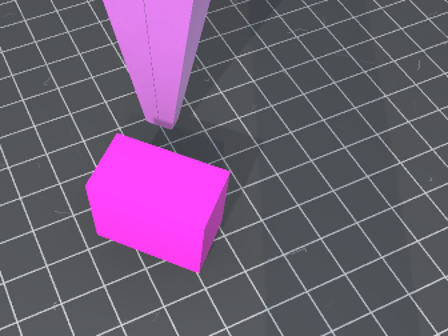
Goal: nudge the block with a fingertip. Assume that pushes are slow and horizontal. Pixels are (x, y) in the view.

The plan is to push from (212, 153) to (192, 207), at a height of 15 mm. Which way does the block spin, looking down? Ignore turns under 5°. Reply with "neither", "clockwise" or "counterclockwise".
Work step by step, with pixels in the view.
In the view, it goes mostly down.
The center of mass is at (159, 205). Projected to the push's height, it's at (159, 210).
The push's line passes right of the center of mass.
Pushing down, right of the center of mass, turns it clockwise.
Answer: clockwise
